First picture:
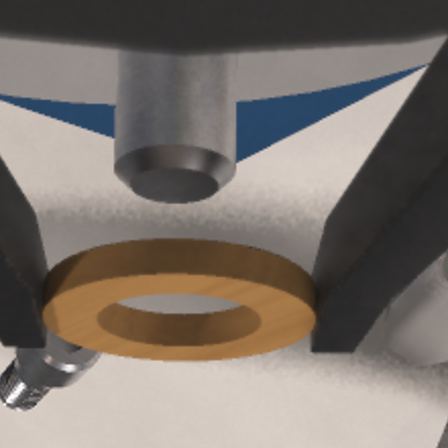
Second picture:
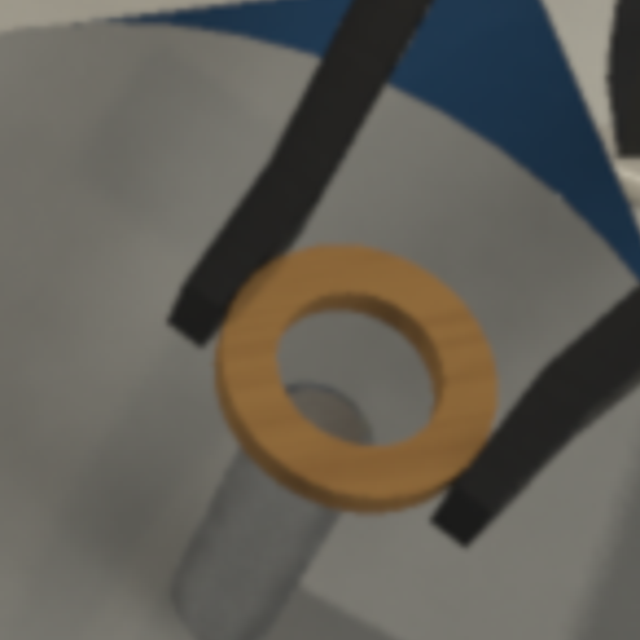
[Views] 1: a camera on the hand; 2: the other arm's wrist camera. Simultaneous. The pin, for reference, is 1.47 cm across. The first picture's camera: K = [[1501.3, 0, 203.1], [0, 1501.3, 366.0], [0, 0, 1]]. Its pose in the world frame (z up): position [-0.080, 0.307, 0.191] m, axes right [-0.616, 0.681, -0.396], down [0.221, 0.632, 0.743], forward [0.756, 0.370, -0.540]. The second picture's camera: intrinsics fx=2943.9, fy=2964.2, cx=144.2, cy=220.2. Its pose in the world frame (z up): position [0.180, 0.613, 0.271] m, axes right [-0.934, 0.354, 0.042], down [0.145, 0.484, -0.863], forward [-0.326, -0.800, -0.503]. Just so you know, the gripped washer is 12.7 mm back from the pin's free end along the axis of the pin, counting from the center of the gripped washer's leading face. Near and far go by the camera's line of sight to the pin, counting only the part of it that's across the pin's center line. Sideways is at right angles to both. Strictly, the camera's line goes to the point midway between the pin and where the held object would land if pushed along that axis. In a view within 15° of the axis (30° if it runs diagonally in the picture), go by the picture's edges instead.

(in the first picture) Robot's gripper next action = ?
It's lined up and straight, so guide it straight on.
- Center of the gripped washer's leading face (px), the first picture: [179, 287]
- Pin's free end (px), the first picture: [174, 186]
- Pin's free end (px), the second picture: [317, 430]
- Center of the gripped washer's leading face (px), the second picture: [350, 386]
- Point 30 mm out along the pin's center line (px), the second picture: [389, 302]
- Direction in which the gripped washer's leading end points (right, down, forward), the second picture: [-0.21, 0.52, 0.83]
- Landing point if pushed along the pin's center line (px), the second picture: [321, 437]
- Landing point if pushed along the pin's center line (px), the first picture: [181, 188]

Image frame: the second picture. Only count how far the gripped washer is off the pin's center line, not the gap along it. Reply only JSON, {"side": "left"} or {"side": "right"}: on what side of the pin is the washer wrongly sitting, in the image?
{"side": "right"}

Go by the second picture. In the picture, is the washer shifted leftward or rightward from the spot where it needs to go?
It's shifted rightward.
